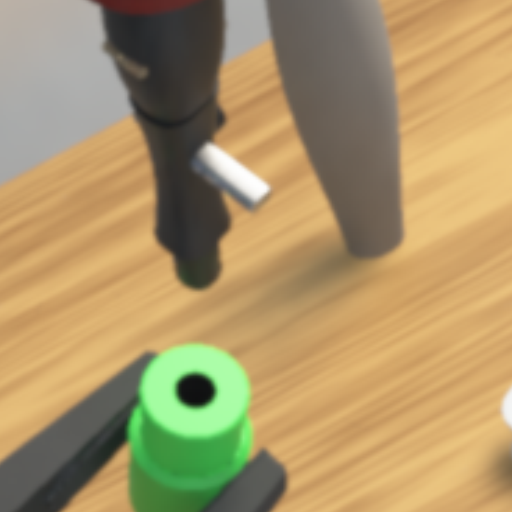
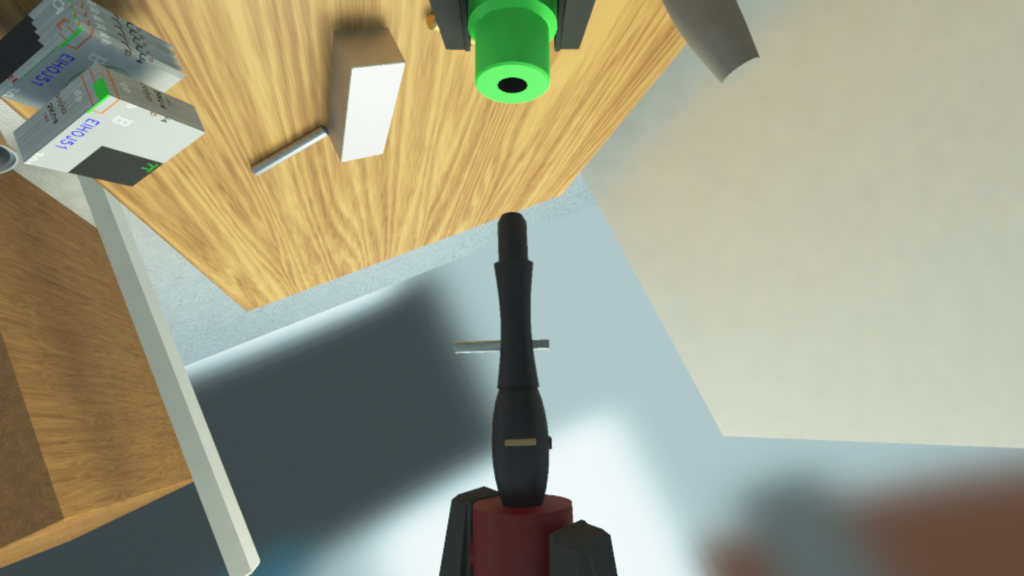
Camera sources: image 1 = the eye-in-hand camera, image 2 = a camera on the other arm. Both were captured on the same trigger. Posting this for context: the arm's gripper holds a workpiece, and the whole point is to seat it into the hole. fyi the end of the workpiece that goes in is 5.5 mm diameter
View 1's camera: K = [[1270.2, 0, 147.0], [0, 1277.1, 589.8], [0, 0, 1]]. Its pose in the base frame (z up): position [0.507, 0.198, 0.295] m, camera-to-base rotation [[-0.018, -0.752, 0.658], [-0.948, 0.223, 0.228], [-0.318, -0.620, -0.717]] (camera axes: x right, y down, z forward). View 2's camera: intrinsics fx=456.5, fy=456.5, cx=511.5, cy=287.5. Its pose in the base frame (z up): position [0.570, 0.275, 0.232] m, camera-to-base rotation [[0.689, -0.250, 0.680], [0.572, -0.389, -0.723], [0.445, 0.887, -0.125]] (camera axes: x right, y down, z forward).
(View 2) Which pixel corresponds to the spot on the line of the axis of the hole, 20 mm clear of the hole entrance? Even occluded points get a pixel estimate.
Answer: [512, 183]
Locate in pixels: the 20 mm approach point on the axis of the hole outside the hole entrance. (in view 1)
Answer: [204, 302]
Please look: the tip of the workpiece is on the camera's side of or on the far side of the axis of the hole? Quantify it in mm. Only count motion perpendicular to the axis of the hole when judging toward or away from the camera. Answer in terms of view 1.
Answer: 1.4 mm to the camera's side
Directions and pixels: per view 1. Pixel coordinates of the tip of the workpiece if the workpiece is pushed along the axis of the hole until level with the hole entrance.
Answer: [187, 398]
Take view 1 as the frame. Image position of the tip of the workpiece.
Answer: [199, 275]
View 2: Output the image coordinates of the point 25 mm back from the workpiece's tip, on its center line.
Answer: [516, 348]
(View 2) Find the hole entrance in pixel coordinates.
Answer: [512, 85]
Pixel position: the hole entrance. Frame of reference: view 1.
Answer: [195, 390]
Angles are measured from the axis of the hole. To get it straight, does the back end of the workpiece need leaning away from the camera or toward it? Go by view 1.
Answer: Away from the camera
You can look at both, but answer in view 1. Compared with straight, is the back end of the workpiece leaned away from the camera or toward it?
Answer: Toward the camera
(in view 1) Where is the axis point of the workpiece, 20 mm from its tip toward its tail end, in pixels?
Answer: [184, 168]
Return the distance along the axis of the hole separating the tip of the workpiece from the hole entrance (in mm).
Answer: 26.9
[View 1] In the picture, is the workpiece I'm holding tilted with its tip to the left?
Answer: No
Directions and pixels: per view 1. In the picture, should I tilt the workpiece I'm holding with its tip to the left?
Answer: Yes
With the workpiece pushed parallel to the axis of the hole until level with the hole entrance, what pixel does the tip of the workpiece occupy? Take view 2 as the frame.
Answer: [511, 80]
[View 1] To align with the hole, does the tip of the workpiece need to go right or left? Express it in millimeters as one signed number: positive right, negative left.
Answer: 1.0
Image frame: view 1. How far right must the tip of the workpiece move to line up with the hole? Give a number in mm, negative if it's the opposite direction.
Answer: 1.0
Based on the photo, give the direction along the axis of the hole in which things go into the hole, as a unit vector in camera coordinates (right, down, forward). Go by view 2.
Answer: [0.00, -1.00, 0.10]
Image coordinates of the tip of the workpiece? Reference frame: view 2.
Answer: [511, 216]
